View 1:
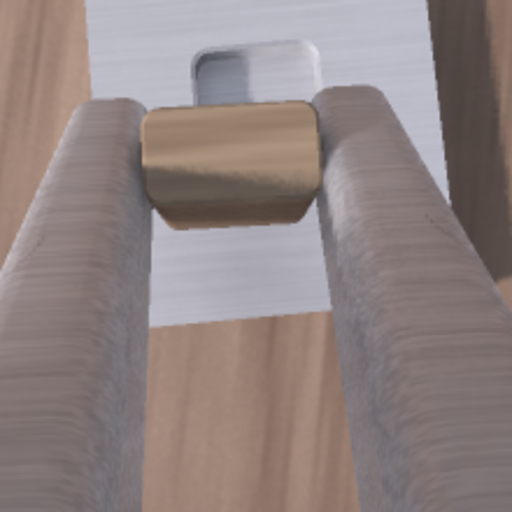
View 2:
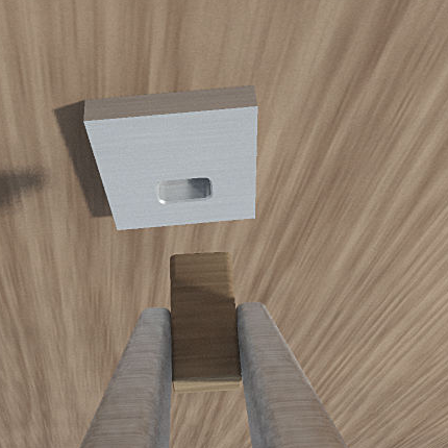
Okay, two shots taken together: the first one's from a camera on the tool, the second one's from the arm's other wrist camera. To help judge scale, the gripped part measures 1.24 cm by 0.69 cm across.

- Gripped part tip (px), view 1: (233, 187)
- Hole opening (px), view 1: (256, 82)
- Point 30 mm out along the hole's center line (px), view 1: (253, 29)
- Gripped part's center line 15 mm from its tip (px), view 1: (232, 170)
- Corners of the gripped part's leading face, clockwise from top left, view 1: (160, 152), (302, 144), (307, 223), (164, 231)
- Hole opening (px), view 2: (184, 190)
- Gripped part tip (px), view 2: (200, 261)
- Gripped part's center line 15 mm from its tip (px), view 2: (204, 326)
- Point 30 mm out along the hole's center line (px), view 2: (190, 290)
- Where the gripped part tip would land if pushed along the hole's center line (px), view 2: (191, 149)
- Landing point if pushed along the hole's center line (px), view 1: (241, 213)

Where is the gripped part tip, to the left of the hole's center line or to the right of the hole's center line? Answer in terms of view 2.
Right

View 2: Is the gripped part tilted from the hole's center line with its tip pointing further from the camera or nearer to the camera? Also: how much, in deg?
0°

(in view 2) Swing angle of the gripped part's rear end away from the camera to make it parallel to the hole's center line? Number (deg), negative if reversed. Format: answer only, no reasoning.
0

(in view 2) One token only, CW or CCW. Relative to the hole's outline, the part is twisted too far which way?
CW

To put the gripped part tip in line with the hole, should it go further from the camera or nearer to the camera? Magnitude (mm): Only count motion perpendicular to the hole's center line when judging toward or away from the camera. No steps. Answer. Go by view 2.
14 mm further

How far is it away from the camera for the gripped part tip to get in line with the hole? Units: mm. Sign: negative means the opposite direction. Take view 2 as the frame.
14
